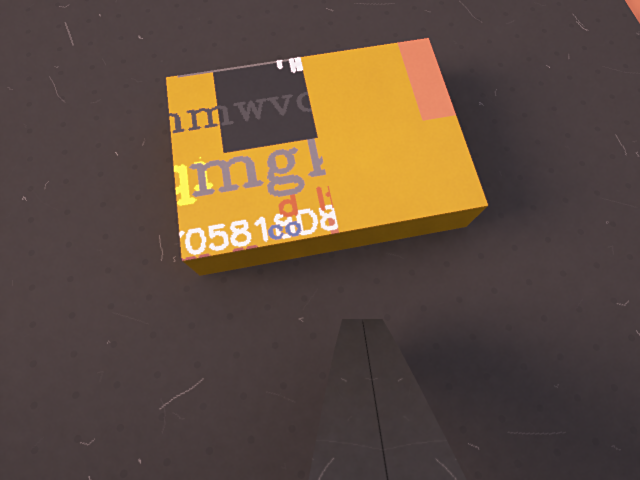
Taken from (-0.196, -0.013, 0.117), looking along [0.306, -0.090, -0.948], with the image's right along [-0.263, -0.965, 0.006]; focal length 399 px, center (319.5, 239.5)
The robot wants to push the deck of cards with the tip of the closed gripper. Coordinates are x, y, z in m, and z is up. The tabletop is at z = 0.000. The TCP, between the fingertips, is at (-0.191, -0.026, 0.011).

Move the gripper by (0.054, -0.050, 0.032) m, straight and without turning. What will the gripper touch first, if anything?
Nothing

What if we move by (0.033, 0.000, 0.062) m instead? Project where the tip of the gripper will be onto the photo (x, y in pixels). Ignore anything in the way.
(335, 68)
